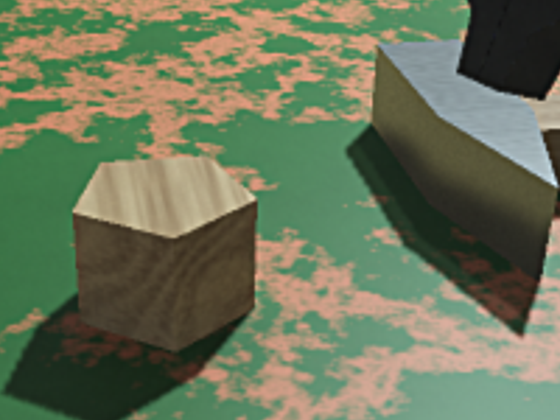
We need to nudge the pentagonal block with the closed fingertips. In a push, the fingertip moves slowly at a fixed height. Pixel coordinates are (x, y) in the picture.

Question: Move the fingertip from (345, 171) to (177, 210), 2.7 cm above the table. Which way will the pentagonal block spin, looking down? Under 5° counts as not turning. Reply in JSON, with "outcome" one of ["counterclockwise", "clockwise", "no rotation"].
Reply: {"outcome": "no rotation"}

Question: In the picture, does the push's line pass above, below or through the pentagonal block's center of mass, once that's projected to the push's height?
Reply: Through it

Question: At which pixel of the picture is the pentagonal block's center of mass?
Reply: (163, 247)

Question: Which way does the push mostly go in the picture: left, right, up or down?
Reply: left
